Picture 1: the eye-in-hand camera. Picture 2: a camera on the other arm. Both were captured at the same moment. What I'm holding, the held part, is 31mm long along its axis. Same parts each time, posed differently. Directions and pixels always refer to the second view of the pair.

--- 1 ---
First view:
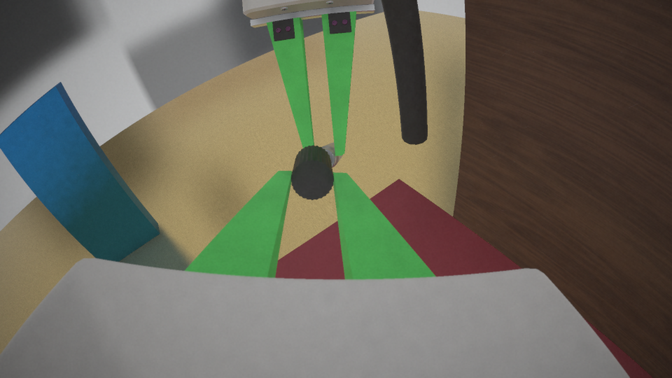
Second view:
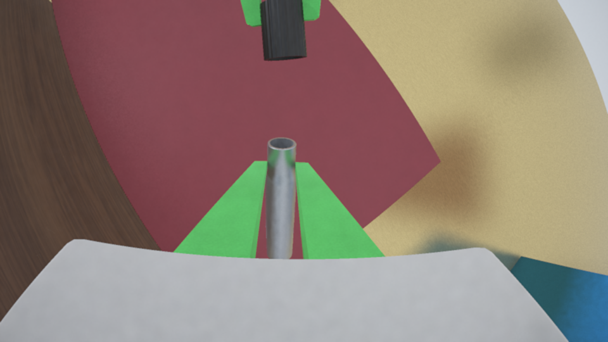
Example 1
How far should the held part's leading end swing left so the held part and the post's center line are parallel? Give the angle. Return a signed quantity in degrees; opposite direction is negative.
+7
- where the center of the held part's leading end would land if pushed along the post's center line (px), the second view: (281, 145)
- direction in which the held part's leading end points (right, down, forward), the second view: [0.07, 0.94, 0.32]

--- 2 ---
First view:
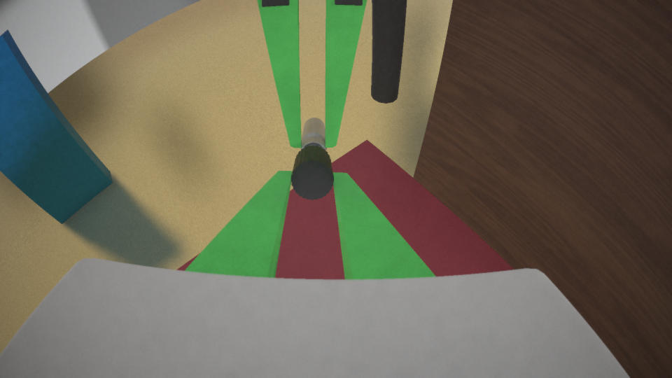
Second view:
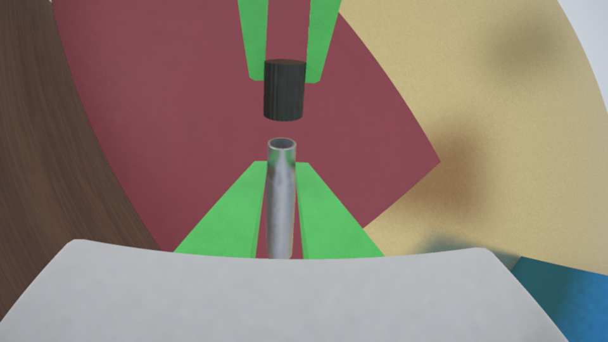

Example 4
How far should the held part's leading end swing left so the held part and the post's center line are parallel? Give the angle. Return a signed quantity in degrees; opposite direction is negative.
0
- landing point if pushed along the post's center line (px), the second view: (281, 143)
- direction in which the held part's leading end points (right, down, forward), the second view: [-0.07, 0.86, 0.51]

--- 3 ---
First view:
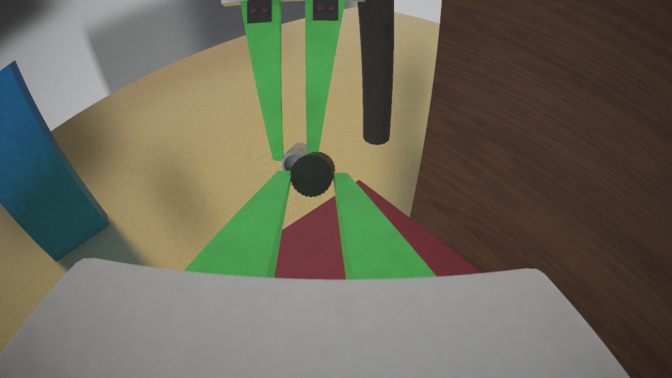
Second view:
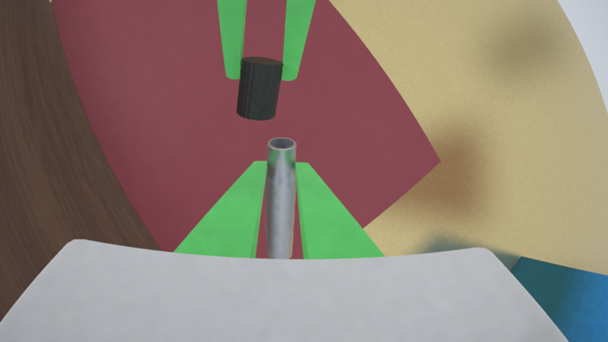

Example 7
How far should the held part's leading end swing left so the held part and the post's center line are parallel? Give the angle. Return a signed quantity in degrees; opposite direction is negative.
-7
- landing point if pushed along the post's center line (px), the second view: (256, 141)
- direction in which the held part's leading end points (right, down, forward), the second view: [-0.18, 0.83, 0.52]
